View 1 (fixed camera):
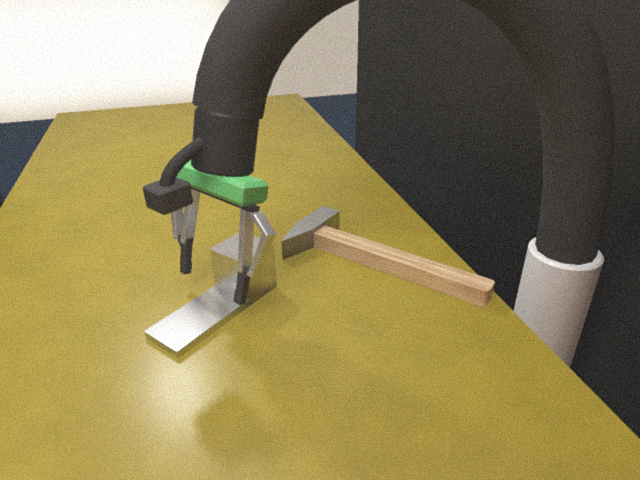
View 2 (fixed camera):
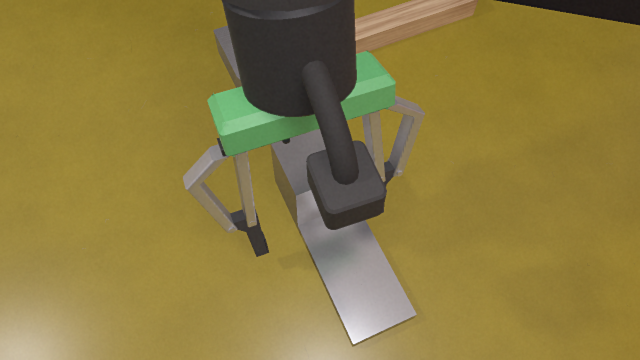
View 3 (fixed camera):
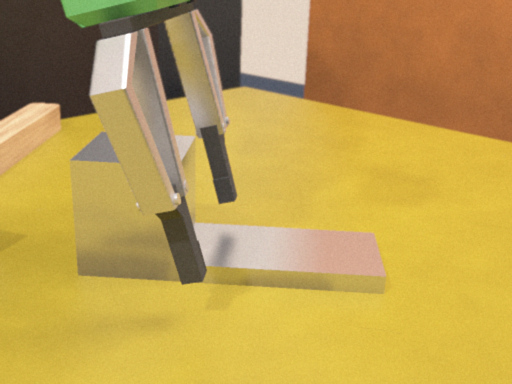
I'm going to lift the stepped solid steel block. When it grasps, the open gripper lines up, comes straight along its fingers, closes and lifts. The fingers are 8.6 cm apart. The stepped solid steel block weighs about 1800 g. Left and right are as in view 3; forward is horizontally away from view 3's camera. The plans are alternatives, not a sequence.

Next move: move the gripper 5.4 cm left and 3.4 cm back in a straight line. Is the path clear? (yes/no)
no

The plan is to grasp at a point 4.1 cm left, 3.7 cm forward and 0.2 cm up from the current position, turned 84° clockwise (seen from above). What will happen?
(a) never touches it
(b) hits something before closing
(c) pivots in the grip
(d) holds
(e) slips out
c

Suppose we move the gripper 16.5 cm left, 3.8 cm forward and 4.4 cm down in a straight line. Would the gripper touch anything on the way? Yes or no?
Yes

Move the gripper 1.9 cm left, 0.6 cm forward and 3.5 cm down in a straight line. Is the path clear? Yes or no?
No
